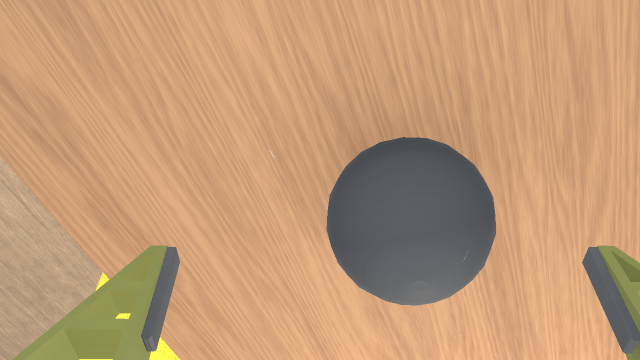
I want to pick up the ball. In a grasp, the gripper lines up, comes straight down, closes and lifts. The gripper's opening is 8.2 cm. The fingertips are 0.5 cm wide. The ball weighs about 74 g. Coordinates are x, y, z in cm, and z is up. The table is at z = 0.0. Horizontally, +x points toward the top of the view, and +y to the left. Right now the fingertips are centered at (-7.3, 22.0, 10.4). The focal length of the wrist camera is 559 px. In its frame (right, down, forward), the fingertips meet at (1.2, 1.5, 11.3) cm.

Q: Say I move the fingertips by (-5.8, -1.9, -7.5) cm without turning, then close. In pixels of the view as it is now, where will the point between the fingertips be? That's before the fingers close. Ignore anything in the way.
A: (407, 209)

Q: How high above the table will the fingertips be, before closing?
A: 2.9 cm

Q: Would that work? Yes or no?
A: Yes
